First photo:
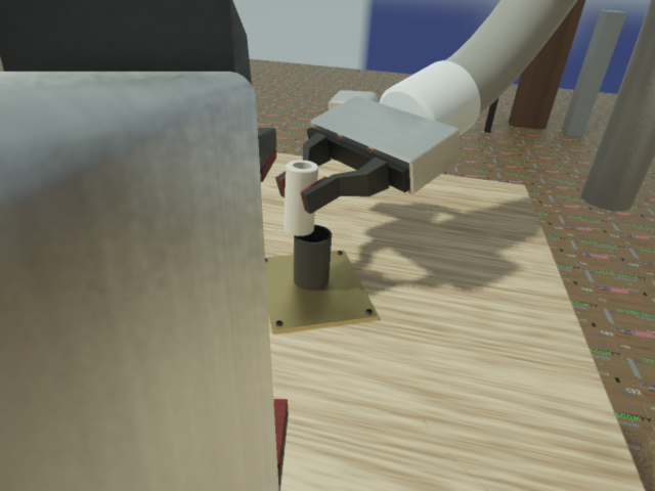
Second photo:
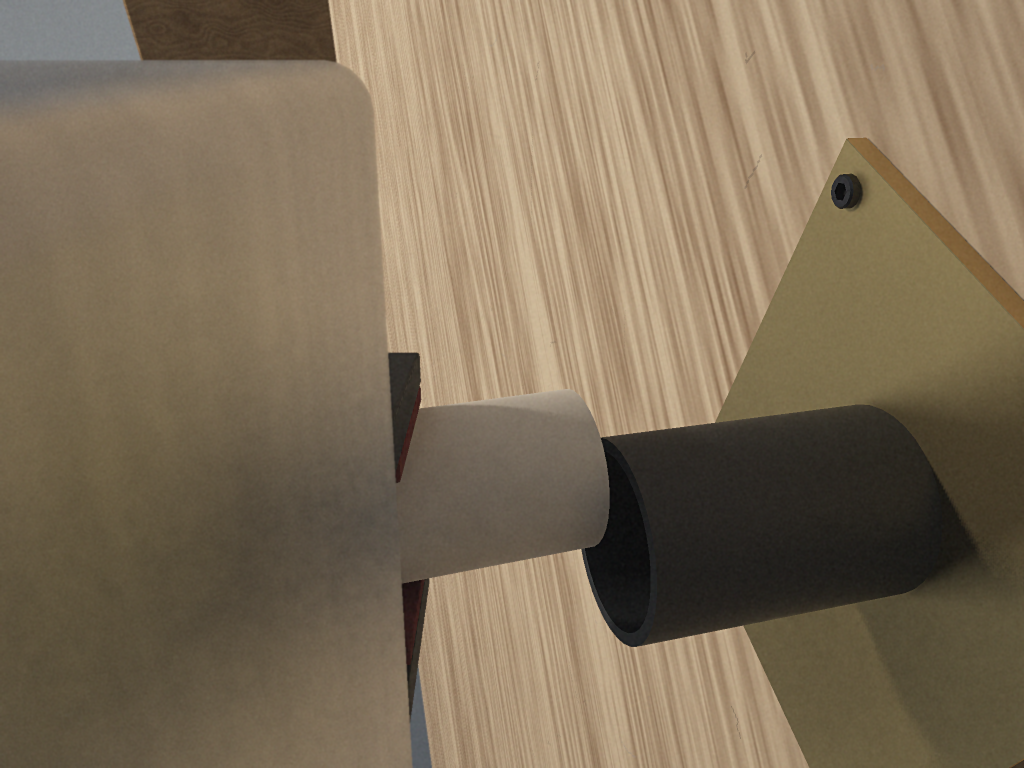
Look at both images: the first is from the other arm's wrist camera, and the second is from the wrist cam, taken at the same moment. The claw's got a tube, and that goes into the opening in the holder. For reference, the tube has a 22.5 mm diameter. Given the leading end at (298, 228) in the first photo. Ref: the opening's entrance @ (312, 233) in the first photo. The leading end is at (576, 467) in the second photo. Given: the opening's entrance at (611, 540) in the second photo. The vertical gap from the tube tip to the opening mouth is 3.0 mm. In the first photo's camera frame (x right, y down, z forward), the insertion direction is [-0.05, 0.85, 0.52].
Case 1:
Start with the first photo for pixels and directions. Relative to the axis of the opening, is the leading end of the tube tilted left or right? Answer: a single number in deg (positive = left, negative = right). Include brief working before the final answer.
Leading end at (298, 228)
30 mm back along its center line: (300, 191)
If it were straight, that would be at (299, 191)
The difference has a component of 1.4 px right
At about 1.4 px/mm, that's 1.4 / 1.4 = 1.0 mm
Its back end leans asin(1.0 / 30) = 2° that way, so its leading end points left
=> 2

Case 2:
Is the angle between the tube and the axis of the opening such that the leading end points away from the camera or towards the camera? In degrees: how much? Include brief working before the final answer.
If it were straight, the tube would be seen about 60° from end-on
It's seen about 61° from end-on
Its back end leans 61 - 60 = 1° away from the camera, so its leading end points towards the camera
=> Towards, 1°

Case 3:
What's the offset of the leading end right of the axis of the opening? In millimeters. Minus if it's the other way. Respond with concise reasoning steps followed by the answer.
Leading end at (298, 228), opening at (312, 233)
Gap along the axis ≈ 3.0 mm
Pushed straight in, it lands at (298, 231)
Its miss has a component of 14.2 px left
Scale that way ≈ 1.33 px/mm
Offset = 14.2 / 1.33 = 10.7 mm
=> -10.7

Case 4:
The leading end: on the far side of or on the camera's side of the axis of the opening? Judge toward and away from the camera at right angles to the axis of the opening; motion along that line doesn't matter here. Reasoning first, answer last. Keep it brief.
The first photo: leading end at (298, 228), opening at (312, 233)
The second photo: leading end at (576, 467), opening at (611, 540)
Let g be the gap along the axis, d the offset away from the first photo's camera, and s the offset to the right in the first photo
s ≈ -10.6 mm
In the first photo it looks 3.6 mm out along the axis: 0.86 g + 0.51 d + 0.01 s = 3.6
In the second photo it looks 3.1 mm out along the axis: 0.94 g - 0.33 d - 0.1 s = 3.1
Solving: g = 3.0 mm, d = 2.3 mm
=> Far side
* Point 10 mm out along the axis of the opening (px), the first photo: (313, 222)
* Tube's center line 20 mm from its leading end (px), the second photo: (438, 489)
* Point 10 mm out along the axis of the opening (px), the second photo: (543, 551)
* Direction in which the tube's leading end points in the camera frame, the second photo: [0.95, -0.12, 0.29]
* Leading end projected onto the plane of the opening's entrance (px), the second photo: (595, 464)
